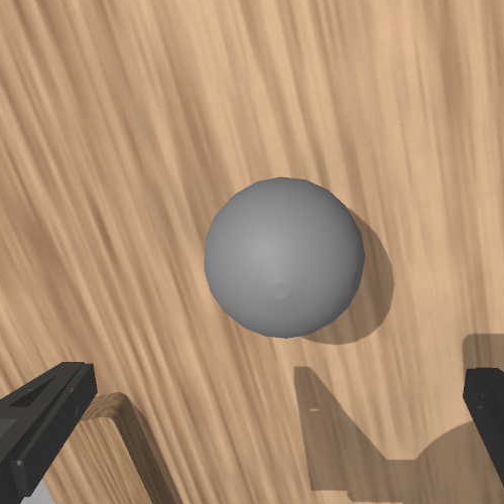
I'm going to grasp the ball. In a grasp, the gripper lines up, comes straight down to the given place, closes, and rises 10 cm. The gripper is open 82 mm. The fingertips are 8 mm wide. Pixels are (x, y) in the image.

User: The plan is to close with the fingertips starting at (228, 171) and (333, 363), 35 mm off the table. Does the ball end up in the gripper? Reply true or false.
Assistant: true
